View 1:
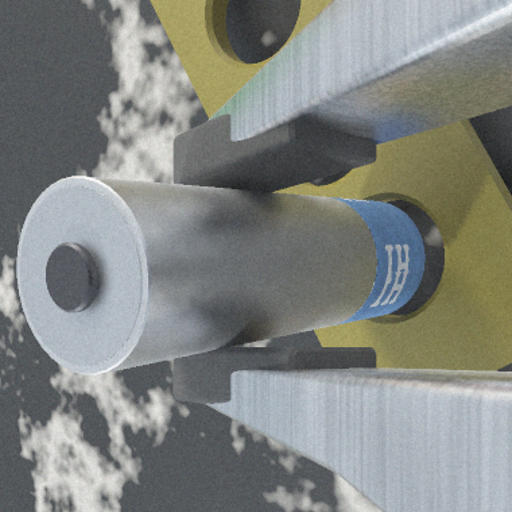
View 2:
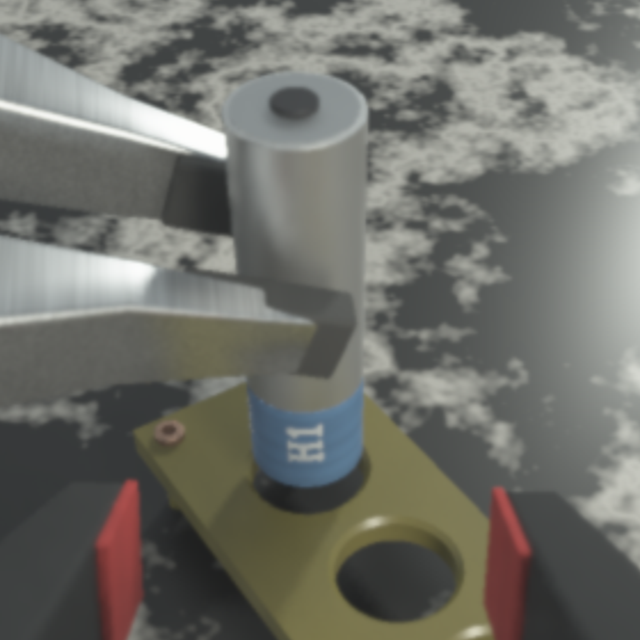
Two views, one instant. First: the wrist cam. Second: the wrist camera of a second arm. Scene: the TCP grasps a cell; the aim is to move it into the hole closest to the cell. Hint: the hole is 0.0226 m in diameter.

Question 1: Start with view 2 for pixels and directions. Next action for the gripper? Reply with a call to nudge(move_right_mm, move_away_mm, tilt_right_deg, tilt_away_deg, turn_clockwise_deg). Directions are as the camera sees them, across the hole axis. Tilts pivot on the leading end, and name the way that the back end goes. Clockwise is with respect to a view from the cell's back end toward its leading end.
nudge(-0.1, 0.1, 0, 0, 0)
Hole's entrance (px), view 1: (385, 259)
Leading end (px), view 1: (371, 259)
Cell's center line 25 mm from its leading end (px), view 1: (300, 263)
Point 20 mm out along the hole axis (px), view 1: (334, 262)
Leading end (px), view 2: (307, 447)
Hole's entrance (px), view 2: (307, 466)
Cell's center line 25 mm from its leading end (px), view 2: (303, 347)
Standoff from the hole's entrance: 0.006 m
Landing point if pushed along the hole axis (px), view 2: (308, 467)
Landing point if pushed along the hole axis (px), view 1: (384, 258)

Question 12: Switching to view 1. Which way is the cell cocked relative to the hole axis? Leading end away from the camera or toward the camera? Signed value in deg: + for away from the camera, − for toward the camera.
0
